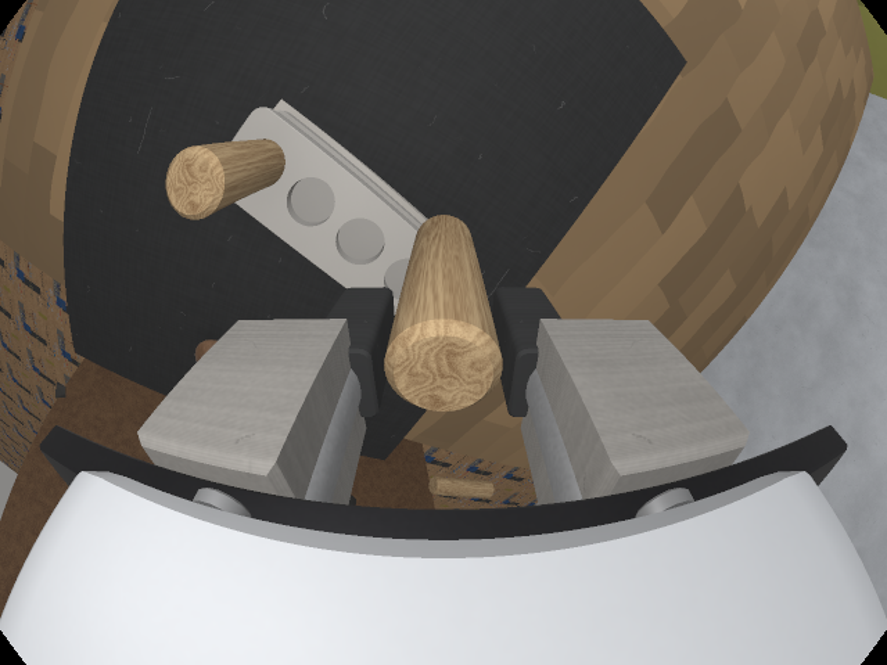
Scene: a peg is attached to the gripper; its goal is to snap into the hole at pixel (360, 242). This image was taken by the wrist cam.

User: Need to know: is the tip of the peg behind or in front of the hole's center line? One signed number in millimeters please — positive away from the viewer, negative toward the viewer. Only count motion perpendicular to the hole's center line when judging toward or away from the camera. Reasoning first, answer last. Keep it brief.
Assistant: Tip at [443, 240], hole at [360, 242]
Gap along the axis ≈ 19.6 mm
Pushed straight in, it lands at [438, 228]
Its miss has a component of 12.0 px toward the viewer
Scale that way ≈ 2.11 px/mm
Offset = 12.0 / 2.11 = 5.7 mm
Answer: -5.7
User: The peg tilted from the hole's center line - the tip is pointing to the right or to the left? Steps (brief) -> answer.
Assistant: Tip at [443, 240]
50 mm back along its center line: [443, 298]
If it were straight, that would be at [468, 297]
The difference has a component of 24.2 px to the left
At about 3.79 px/mm, that's 24.2 / 3.79 = 6.4 mm
Its back end leans asin(6.4 / 50) = 7° that way, so its tip points to the right
Answer: right
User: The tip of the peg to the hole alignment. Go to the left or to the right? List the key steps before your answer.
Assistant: Tip at [443, 240], hole at [360, 242]
Gap along the axis ≈ 19.6 mm
Pushed straight in, it lands at [438, 228]
Its miss has a component of 78.6 px to the right
Scale that way ≈ 2.23 px/mm
Offset = 78.6 / 2.23 = 35.2 mm
Answer: left
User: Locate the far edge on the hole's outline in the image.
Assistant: [361, 264]
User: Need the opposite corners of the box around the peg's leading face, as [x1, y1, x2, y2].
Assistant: [420, 218, 466, 261]
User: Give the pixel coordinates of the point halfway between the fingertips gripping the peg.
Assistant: [443, 315]
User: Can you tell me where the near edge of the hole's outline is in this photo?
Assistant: [358, 218]
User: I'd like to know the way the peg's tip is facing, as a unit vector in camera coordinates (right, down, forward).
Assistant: [0.00, -0.55, 0.84]
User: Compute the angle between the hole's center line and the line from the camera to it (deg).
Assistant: 18 degrees
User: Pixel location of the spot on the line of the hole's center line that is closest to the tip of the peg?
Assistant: [355, 256]
